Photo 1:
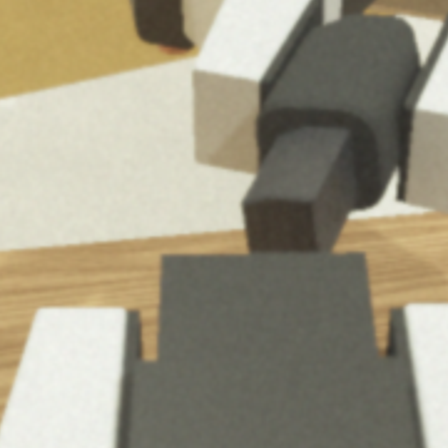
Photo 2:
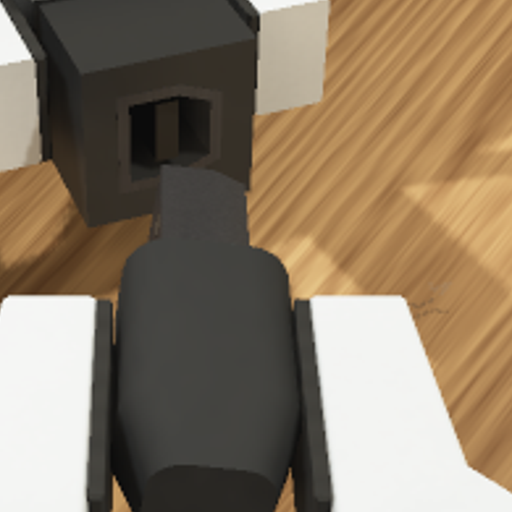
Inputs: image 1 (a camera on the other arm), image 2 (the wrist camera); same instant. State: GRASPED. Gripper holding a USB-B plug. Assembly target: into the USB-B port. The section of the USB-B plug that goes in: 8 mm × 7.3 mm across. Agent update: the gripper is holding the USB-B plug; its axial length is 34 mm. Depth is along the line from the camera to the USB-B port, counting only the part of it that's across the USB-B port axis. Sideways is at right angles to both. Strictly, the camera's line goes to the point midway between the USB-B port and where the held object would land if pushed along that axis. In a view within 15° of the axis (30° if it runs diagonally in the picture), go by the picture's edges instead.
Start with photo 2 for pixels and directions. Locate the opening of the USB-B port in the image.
[170, 136]

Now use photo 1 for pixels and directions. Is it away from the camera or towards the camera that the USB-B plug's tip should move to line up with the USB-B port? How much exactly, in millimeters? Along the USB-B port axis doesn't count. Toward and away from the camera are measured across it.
Away, 1.1 mm

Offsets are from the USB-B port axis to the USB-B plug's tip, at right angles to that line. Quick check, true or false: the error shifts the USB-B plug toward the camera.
True

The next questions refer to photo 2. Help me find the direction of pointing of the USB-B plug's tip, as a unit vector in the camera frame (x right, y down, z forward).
[0.05, -0.65, 0.76]

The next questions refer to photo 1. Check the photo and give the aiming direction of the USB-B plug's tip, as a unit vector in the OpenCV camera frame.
[-0.36, 0.63, -0.69]

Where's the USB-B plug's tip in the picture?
[280, 232]

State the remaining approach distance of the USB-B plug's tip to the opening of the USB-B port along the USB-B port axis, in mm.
12.0 mm

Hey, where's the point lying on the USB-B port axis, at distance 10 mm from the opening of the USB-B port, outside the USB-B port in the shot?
[259, 256]

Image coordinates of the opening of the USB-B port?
[261, 331]

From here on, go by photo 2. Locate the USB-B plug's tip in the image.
[197, 204]

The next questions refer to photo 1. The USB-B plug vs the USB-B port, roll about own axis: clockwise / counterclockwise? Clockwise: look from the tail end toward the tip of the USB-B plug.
Clockwise

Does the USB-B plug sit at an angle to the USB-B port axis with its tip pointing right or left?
Left

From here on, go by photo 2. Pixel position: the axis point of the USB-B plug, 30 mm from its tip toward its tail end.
[205, 468]

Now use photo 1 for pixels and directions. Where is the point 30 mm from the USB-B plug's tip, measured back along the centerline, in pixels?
[367, 67]

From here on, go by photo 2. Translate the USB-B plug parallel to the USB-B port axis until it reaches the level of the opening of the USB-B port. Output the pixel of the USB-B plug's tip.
[149, 130]

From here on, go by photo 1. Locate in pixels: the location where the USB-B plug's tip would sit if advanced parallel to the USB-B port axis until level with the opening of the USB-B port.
[285, 320]

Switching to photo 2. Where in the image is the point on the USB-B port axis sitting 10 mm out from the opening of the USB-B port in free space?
[210, 197]
